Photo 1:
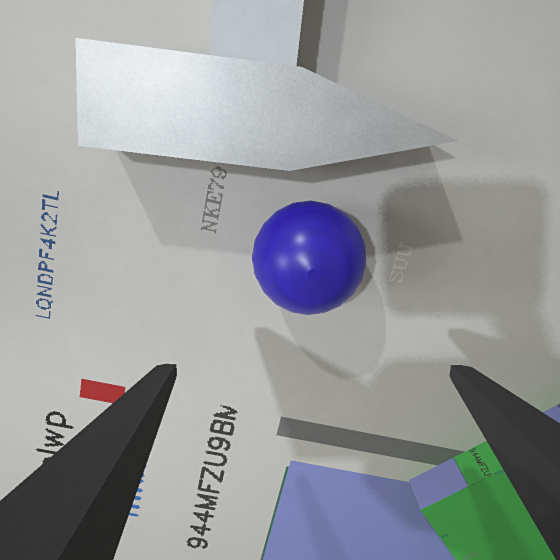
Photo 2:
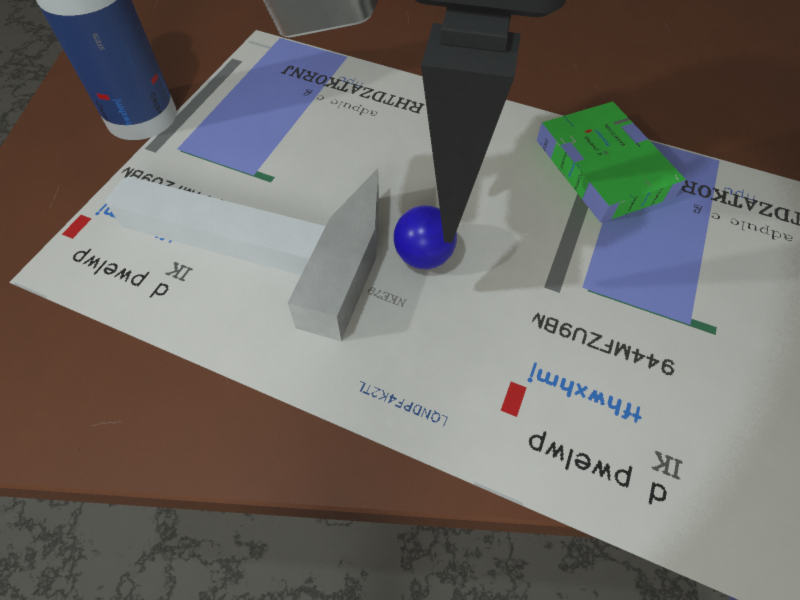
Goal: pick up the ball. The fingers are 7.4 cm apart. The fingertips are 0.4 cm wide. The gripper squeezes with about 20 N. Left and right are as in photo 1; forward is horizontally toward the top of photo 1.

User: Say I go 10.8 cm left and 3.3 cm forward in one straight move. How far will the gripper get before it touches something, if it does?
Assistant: All the way
